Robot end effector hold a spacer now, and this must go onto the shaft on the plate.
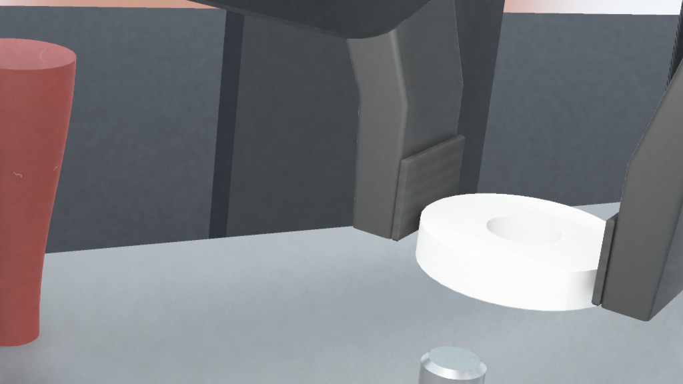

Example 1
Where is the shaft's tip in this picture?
[454, 358]

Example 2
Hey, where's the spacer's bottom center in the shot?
[517, 267]

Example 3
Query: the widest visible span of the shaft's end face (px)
53

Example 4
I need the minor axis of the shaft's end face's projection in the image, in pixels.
23

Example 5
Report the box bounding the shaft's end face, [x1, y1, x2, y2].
[428, 346, 480, 370]

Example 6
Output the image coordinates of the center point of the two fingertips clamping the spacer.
[517, 254]

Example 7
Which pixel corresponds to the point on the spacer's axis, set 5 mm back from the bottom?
[521, 242]

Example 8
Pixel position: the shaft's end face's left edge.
[428, 353]

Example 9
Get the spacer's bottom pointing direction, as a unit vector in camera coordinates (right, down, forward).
[-0.10, 0.94, 0.34]

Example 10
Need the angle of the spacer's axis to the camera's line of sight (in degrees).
68

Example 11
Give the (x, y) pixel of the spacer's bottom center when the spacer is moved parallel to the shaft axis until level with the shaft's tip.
[501, 367]

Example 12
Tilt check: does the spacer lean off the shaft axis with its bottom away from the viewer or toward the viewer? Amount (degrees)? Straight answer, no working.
0 deg

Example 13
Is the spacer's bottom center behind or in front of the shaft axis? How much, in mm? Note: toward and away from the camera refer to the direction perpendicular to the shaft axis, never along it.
1 mm in front

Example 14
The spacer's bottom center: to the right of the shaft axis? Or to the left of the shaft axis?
Right

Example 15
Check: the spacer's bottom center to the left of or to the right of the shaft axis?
Right
